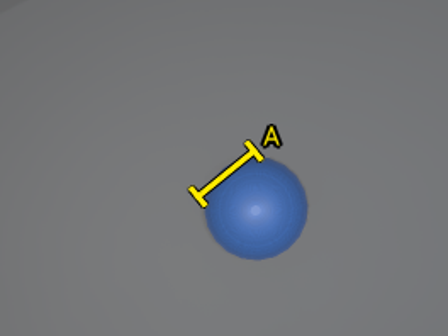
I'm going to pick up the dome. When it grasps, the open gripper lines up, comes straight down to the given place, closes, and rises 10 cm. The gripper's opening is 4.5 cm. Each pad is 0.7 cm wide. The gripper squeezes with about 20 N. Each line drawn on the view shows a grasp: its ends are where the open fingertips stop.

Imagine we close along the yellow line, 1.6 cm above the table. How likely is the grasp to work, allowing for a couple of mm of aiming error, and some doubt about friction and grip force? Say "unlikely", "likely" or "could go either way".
unlikely
